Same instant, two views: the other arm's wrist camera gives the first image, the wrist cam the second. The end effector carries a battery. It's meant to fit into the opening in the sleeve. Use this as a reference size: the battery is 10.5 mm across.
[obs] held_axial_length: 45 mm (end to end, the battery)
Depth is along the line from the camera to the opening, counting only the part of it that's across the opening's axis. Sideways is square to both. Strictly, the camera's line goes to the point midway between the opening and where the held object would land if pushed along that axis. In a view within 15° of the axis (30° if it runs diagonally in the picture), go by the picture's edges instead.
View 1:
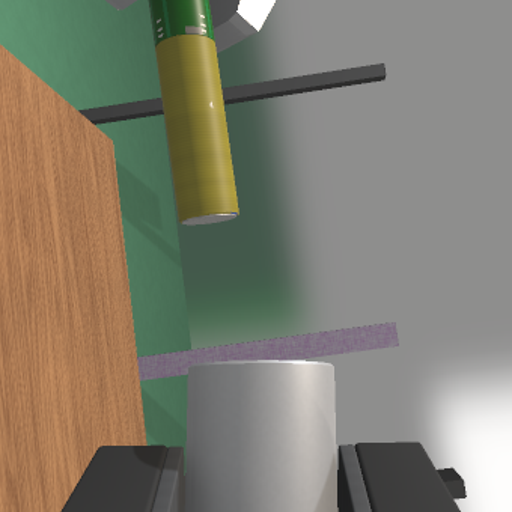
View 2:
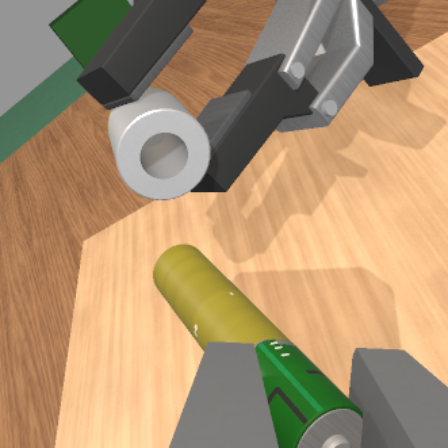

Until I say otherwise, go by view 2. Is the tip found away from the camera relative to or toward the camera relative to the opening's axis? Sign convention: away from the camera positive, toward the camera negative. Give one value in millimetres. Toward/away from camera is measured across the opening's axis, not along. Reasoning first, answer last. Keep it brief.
View 2: tip at (178, 269), opening at (164, 156)
View 1: tip at (209, 219), opening at (261, 365)
Let g be the gap along the axis, d the offset away from view 2's camera, and s the offset to the right in view 2
s ≈ -7.0 mm
In view 2 it looks 19.7 mm out along the axis: 0.34 g + 0.94 d + 0.08 s = 19.7
In view 1 it looks 25.0 mm out along the axis: 1.0 g - 0.02 d + 0.06 s = 25.0
Solving: g = 25.7 mm, d = 12.3 mm
=> 12.3
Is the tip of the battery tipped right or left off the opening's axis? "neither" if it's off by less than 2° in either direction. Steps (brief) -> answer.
Tip at (178, 269)
30 mm back along its center line: (265, 369)
If it were straight, that would be at (220, 379)
The difference has a component of 44.5 px right
At about 7.35 px/mm, that's 44.5 / 7.35 = 6.1 mm
Its back end leans asin(6.1 / 30) = 12° that way, so its tip points left
=> left
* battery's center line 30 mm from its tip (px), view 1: (185, 51)
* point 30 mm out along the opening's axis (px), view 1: (261, 175)
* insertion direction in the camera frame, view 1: [0.01, 0.98, -0.21]
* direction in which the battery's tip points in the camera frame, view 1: [0.14, 0.99, -0.04]
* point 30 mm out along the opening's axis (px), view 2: (192, 207)
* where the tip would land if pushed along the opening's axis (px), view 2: (157, 213)
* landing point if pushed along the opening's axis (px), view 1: (206, 370)
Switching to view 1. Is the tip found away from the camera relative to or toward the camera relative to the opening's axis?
away
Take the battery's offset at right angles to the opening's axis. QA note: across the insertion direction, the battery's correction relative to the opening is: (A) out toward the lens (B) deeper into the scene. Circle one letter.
A
